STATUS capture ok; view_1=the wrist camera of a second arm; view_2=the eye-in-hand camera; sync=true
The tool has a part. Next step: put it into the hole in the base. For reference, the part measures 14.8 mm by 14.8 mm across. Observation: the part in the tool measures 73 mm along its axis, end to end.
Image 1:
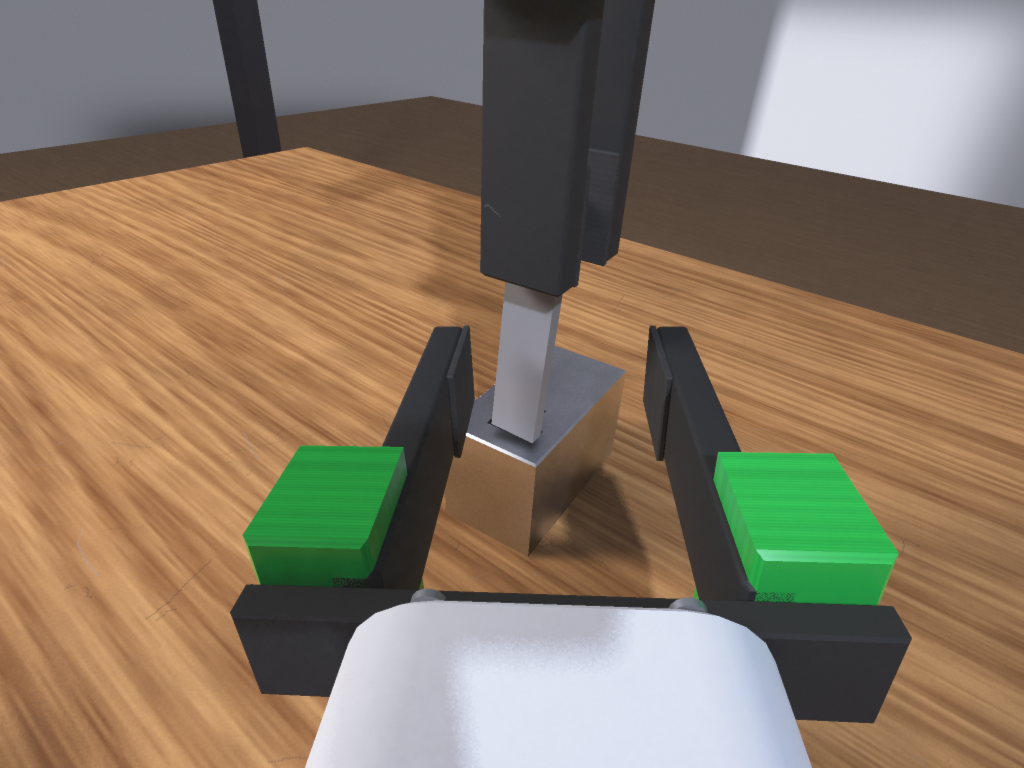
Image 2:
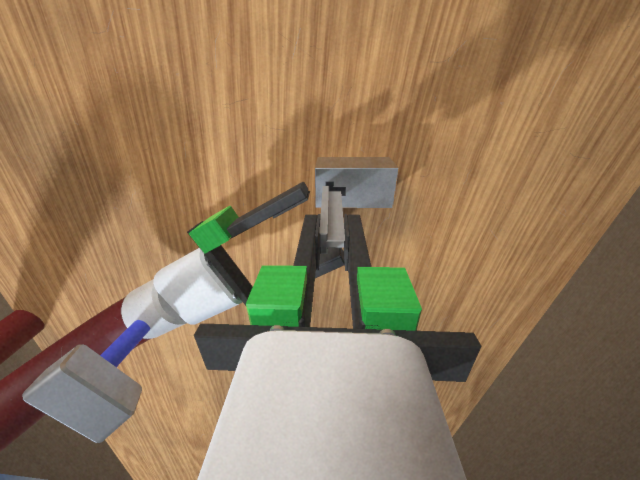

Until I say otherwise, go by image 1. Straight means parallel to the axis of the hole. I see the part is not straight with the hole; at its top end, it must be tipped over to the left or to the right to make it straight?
It must be tipped to the left.
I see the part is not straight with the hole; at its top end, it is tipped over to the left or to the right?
It is tipped to the right.
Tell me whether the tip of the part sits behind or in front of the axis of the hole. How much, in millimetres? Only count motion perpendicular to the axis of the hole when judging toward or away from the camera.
In front, 3.7 mm
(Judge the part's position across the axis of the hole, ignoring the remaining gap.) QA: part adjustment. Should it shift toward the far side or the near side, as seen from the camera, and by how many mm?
Far side, 3.7 mm
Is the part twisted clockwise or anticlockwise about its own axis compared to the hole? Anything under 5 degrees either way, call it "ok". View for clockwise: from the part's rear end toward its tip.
ok
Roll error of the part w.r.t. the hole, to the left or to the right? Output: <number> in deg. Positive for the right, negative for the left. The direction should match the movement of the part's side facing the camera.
1
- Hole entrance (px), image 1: (523, 419)
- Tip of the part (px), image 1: (523, 423)
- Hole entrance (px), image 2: (335, 191)
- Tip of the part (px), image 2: (331, 194)
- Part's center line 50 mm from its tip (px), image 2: (332, 224)
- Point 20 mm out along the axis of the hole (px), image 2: (335, 200)
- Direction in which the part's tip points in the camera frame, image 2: [0.06, -0.54, 0.84]
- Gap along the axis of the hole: 1.3 mm
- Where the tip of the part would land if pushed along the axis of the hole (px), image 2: (331, 193)
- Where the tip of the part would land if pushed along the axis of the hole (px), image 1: (523, 426)
